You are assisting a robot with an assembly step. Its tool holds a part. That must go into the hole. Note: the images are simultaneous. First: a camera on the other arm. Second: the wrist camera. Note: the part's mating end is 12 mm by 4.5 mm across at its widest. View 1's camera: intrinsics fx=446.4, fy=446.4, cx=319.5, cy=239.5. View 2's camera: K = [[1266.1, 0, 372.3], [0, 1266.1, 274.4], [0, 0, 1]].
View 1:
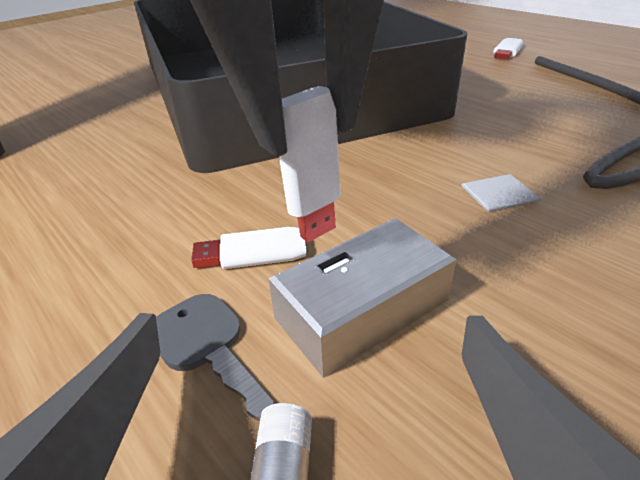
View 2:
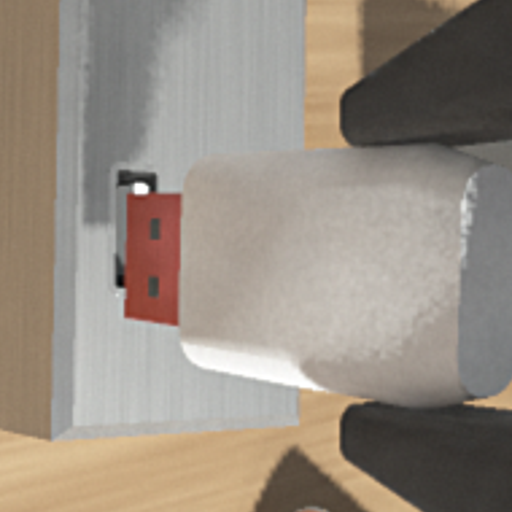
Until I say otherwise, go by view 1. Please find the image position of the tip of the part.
[318, 232]
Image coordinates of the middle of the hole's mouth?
[335, 262]
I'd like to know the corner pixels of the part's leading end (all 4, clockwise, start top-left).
[299, 236], [328, 221], [336, 228], [307, 243]
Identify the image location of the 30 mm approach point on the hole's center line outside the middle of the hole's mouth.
[333, 187]
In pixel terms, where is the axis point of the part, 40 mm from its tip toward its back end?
[306, 120]
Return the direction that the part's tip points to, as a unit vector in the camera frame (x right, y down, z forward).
[0.08, 0.76, 0.65]
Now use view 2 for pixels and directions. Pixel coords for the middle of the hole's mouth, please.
[136, 229]
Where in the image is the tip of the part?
[145, 255]
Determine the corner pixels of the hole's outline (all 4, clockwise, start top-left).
[116, 169], [157, 172], [155, 288], [114, 287]
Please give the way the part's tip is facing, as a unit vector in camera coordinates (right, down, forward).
[-0.63, -0.05, 0.77]
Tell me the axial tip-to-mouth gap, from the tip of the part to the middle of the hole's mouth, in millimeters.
11 mm
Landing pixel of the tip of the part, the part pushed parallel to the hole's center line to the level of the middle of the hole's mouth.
[91, 257]
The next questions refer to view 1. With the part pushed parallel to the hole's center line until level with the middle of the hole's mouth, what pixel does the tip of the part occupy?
[319, 257]
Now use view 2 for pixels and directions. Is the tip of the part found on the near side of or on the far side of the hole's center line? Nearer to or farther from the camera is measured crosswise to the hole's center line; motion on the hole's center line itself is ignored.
Near side
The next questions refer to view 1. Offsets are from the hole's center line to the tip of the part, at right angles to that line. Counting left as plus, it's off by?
5 mm
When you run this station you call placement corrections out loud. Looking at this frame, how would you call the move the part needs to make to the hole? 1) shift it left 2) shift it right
2
